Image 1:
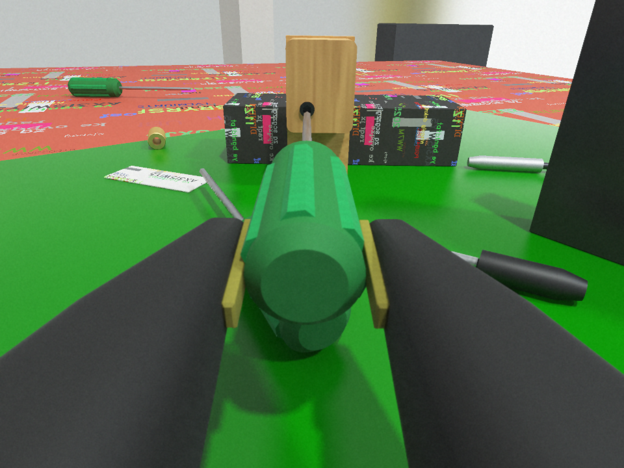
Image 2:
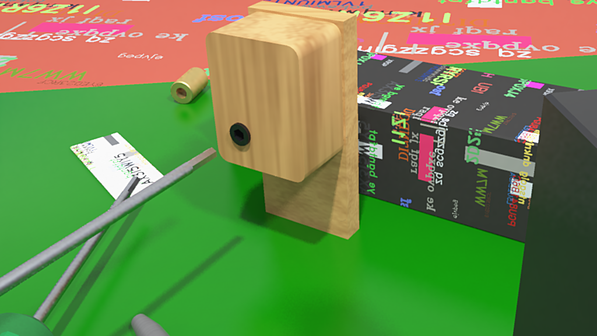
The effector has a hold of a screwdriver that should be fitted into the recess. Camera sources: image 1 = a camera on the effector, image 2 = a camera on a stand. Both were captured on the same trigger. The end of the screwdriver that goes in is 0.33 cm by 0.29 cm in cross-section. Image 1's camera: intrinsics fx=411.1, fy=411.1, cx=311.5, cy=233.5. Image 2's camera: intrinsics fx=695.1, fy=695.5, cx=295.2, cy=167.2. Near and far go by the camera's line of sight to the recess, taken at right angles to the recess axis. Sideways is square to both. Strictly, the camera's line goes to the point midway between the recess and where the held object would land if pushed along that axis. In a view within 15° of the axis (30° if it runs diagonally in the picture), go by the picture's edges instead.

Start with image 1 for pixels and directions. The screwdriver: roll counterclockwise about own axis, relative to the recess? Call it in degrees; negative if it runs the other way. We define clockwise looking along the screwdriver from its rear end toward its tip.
0
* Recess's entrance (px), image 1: x=307, y=109
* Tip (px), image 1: x=307, y=115
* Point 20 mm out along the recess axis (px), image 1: x=306, y=118
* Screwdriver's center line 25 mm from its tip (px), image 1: x=306, y=128
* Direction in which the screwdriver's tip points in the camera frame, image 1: [-0.01, -0.46, 0.89]
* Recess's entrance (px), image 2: x=238, y=135
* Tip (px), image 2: x=213, y=152
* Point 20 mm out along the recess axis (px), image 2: x=192, y=164
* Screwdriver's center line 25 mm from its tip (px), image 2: x=148, y=193
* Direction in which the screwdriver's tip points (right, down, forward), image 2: [0.57, -0.43, 0.71]
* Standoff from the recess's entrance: 11.5 mm
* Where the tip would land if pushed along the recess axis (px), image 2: x=239, y=135
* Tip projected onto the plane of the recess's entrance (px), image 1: x=307, y=110
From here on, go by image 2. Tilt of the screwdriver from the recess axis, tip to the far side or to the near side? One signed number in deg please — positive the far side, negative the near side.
0
